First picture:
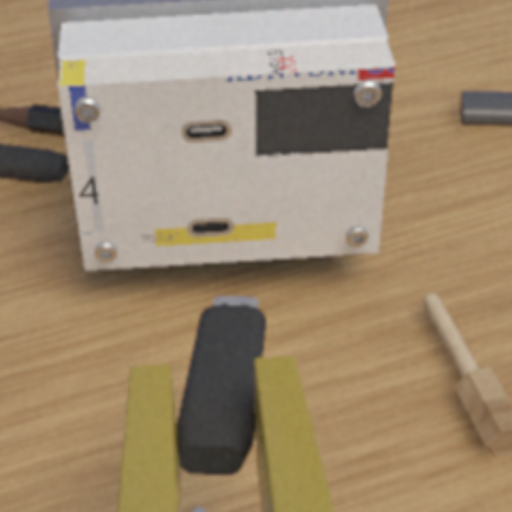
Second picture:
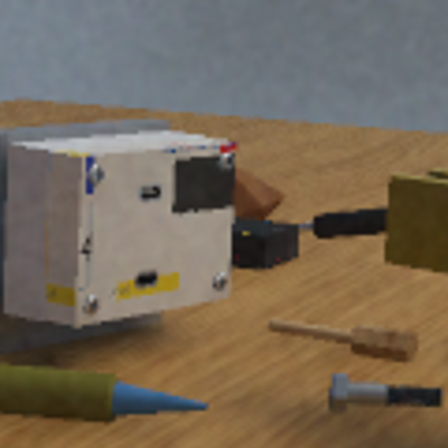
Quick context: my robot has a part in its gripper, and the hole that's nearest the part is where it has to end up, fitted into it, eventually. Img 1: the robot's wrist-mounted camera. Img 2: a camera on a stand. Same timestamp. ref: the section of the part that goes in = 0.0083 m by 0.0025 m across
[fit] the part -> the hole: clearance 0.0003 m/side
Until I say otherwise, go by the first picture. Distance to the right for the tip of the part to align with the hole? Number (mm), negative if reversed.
-2.3

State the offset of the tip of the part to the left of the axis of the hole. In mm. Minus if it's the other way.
-2.3

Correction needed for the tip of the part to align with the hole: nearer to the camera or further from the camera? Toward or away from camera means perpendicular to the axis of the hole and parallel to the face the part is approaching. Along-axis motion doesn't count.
Nearer

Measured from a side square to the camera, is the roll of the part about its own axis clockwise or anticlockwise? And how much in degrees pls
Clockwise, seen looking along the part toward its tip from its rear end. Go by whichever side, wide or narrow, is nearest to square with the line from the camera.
Anticlockwise, 9 deg

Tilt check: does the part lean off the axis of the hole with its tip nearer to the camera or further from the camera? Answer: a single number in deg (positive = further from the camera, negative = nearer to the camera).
13

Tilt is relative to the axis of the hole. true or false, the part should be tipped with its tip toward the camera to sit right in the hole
true

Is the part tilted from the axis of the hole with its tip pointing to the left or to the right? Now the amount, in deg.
Right, 7 deg
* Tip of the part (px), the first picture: (236, 302)
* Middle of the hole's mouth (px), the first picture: (206, 131)
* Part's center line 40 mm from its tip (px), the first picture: (215, 428)
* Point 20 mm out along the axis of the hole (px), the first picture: (211, 183)
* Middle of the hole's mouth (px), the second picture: (150, 193)
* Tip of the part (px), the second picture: (307, 227)
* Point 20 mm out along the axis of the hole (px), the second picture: (204, 201)
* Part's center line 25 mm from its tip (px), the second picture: (376, 221)
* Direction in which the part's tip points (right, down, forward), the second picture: [-0.65, 0.05, 0.76]
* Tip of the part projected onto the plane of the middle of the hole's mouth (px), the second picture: (155, 202)
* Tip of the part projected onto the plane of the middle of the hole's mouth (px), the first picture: (218, 142)

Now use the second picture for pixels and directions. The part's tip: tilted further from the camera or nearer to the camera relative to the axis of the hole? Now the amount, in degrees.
Further, 10 deg

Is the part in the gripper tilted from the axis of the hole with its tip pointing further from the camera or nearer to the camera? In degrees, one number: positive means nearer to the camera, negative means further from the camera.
-10

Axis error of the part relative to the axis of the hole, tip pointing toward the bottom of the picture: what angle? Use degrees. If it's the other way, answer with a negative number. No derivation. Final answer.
10
